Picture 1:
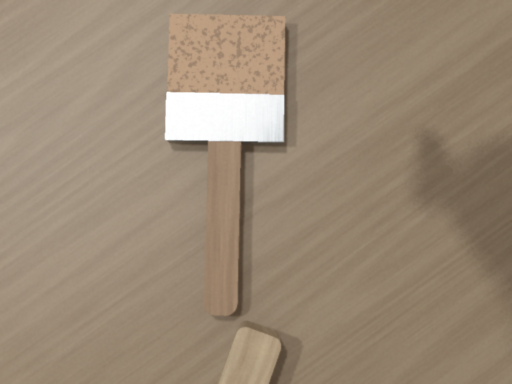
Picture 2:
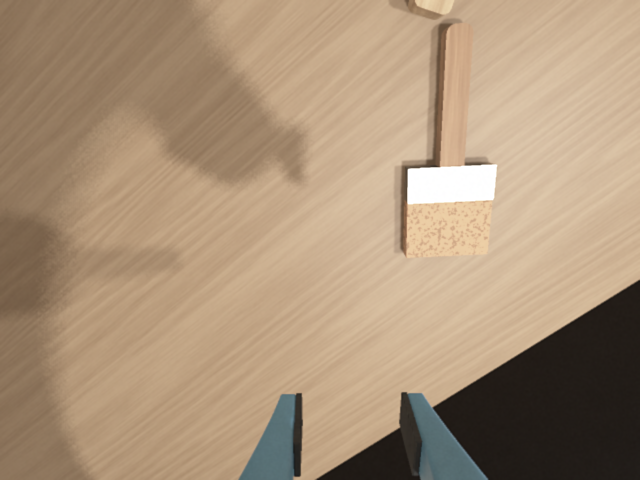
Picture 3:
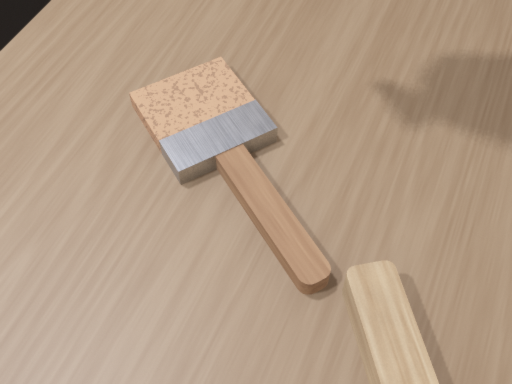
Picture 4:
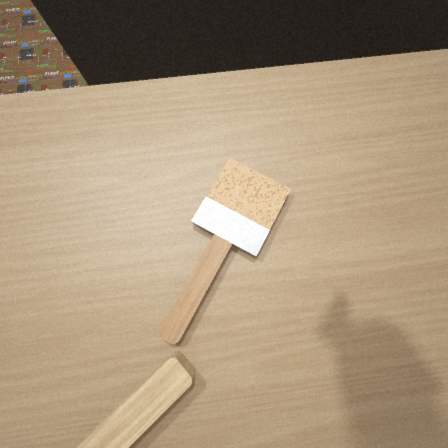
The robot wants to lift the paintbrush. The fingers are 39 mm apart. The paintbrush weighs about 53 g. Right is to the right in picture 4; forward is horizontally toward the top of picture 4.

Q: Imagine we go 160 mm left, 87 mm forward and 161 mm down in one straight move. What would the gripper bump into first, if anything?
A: Nothing
